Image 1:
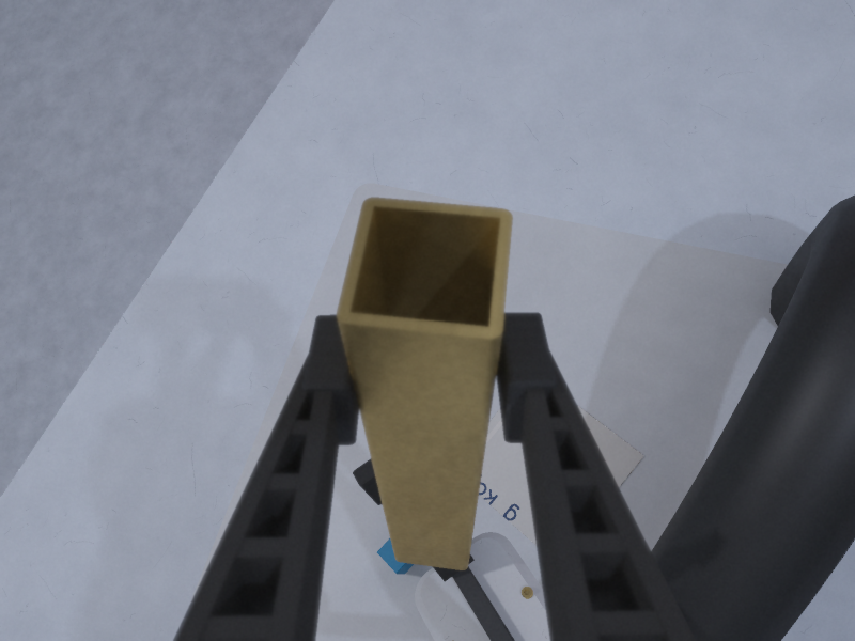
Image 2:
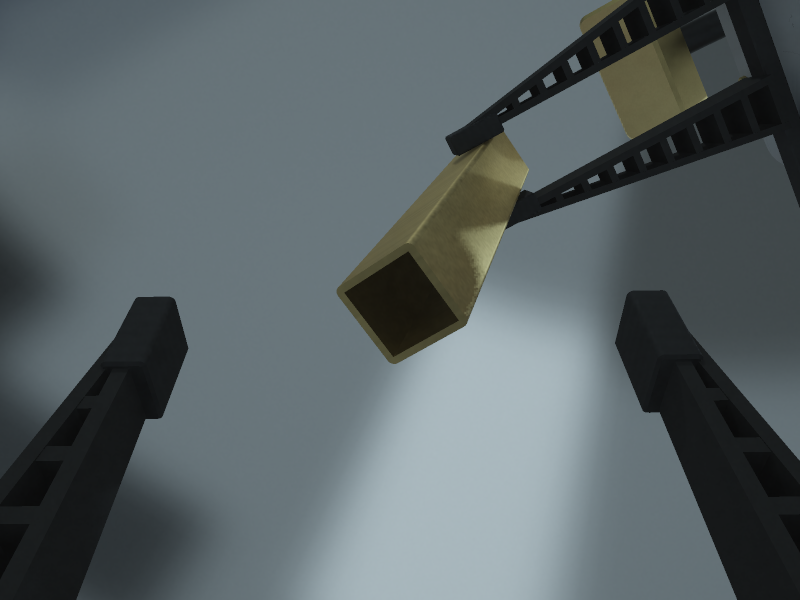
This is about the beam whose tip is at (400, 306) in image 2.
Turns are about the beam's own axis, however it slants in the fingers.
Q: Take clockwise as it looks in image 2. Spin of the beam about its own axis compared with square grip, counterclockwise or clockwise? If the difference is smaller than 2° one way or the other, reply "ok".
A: counterclockwise
